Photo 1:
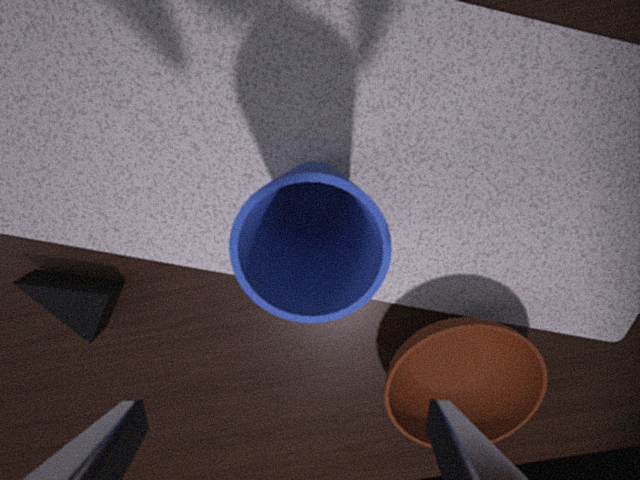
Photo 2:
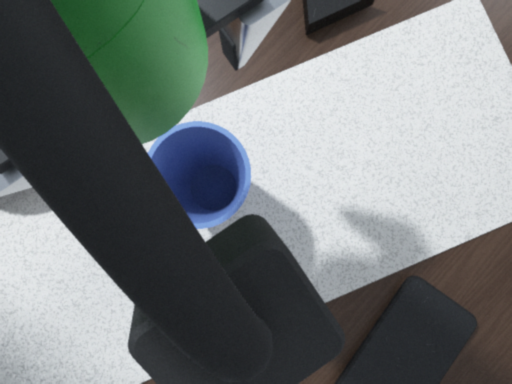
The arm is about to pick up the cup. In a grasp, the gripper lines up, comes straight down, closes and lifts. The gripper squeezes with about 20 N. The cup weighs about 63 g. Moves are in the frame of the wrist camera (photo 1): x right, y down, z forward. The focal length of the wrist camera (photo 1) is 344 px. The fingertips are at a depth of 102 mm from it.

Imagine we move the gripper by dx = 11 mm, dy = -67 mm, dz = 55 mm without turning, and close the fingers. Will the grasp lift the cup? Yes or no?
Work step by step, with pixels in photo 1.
Open fingertips: [231, 205] and [413, 205]
Their height above the table: 86 mm
Way in: clear.
The fingers overlap it by 20 mm from their tips.
Width at the pads: 62 mm
Once gripped, the pads press on it about 20° from head-on.
Weight: about 63 g
Center of mass: [313, 216], 16 mm horizontally from the middle of where it's gripped
The pads can hold that.
Answer: Yes

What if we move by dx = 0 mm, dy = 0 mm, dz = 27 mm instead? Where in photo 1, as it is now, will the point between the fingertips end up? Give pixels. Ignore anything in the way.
[293, 377]

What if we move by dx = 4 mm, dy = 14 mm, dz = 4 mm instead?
[300, 452]

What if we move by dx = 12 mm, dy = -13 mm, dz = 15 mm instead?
[326, 352]

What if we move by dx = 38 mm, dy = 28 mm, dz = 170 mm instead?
[355, 340]

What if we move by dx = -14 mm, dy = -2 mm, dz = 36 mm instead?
[259, 362]

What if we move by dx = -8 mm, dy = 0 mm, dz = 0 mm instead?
[261, 413]
